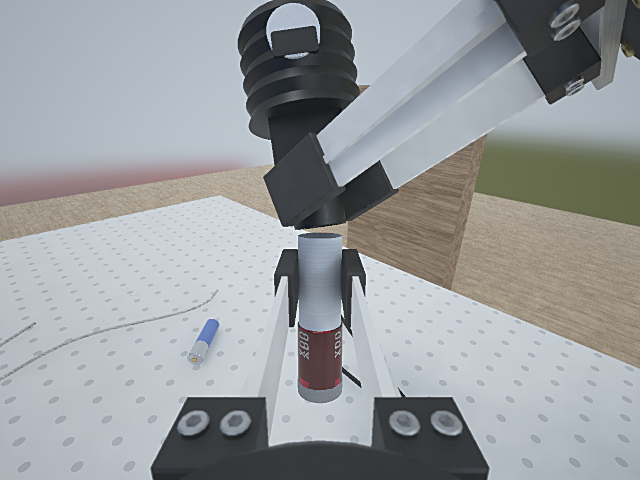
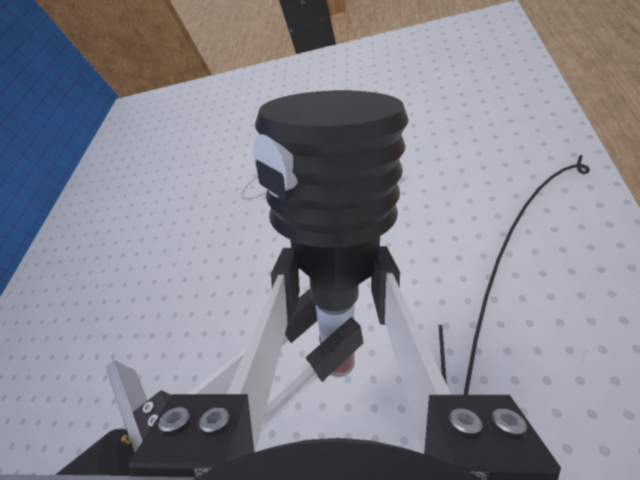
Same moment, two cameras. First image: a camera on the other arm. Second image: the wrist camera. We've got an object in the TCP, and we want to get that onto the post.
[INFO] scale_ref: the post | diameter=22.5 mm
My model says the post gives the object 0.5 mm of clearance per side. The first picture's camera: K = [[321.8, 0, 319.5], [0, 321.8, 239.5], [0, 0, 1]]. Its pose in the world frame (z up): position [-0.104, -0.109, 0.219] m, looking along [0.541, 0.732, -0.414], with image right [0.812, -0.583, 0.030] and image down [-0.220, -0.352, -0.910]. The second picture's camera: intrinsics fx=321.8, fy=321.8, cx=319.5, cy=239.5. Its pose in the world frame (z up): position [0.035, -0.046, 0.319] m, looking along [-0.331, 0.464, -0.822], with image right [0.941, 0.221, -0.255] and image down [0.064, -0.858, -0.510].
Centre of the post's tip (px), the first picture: x=319, y=235
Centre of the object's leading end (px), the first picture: x=320, y=226
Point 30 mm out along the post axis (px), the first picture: x=319, y=175
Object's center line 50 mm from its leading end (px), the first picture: x=306, y=128
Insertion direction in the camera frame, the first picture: [0.00, 0.99, 0.15]
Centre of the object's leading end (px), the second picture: x=334, y=293
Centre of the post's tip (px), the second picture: x=334, y=297
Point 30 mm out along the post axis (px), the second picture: x=332, y=263
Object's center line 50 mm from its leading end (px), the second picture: x=332, y=214
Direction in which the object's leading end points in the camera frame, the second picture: [0.04, 0.81, 0.58]
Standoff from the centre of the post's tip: 4 mm
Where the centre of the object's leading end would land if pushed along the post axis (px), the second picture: x=334, y=297
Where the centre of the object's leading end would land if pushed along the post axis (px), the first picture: x=320, y=235
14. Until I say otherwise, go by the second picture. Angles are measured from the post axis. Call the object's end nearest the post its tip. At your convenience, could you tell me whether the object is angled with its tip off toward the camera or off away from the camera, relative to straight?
Toward
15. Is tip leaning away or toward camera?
toward
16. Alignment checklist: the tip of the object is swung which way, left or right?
left
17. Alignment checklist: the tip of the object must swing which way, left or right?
right
